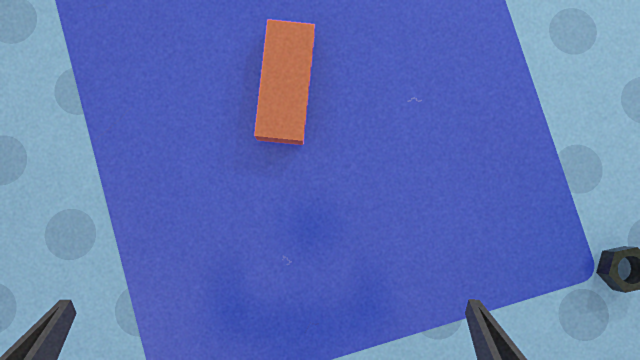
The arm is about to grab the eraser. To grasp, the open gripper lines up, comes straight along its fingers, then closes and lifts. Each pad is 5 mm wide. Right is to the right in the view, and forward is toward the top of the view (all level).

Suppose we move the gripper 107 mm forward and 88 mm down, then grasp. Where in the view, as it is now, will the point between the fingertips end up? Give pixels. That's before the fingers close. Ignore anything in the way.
(289, 33)

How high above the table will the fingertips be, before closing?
22 mm

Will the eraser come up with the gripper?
No

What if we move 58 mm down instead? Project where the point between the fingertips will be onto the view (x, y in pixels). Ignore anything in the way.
(284, 279)

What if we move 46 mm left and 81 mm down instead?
(178, 274)
